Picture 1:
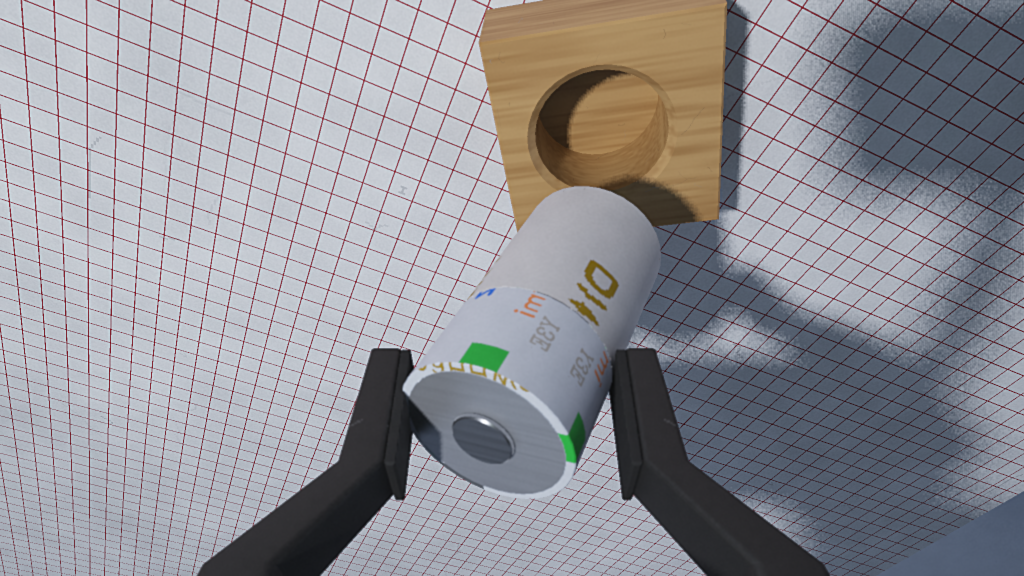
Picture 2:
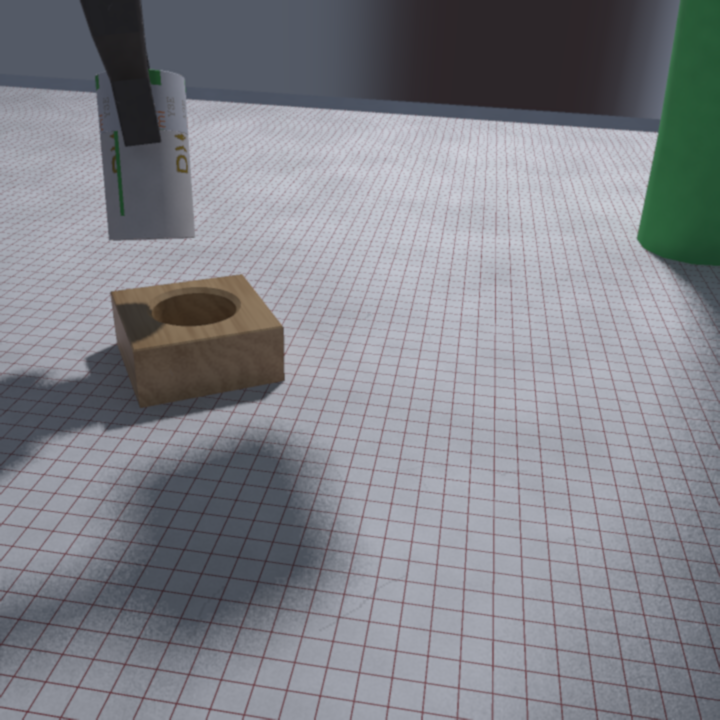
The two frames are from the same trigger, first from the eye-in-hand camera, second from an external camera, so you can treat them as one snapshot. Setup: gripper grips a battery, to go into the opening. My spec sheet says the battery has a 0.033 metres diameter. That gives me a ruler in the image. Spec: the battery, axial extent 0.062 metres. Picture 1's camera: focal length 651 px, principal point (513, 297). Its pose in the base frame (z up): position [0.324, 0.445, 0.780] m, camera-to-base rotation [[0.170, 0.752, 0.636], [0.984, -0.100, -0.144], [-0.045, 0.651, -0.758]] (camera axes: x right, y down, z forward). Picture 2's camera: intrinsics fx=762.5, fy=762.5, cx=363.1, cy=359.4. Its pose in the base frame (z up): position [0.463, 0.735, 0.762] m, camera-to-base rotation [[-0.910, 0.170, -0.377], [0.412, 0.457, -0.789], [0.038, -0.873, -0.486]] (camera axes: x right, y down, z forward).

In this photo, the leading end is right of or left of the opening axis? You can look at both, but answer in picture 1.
left
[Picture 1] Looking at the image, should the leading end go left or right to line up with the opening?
right
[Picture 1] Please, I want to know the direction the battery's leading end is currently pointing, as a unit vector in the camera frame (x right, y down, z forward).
[0.39, -0.59, 0.71]
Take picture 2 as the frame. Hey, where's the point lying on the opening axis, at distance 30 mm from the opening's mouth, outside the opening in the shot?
(189, 236)
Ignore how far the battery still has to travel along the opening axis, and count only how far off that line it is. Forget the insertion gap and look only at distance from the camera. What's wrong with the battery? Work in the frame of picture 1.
Too far from the camera.
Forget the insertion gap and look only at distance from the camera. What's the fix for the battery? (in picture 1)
Move it toward the camera.
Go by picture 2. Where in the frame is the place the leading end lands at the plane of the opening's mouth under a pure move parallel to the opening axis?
(159, 305)
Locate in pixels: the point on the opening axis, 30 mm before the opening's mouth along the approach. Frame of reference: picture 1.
(609, 201)
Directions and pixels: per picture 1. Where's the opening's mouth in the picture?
(601, 138)
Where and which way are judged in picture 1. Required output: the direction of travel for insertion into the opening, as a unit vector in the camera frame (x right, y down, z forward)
[0.04, -0.65, 0.76]
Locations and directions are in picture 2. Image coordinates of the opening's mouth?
(194, 305)
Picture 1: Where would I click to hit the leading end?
(592, 247)
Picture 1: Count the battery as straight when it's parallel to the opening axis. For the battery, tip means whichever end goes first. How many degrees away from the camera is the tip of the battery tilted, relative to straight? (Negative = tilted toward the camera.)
5°
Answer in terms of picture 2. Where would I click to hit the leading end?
(152, 239)
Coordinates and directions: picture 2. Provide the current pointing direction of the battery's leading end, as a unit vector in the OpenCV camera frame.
[0.03, 0.99, 0.16]
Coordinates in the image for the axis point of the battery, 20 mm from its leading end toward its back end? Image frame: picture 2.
(148, 187)
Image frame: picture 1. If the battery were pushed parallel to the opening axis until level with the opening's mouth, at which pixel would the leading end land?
(587, 185)
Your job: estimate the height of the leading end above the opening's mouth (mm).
28.6
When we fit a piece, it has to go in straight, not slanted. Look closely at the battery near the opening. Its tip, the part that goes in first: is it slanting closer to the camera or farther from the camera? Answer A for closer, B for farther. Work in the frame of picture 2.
A
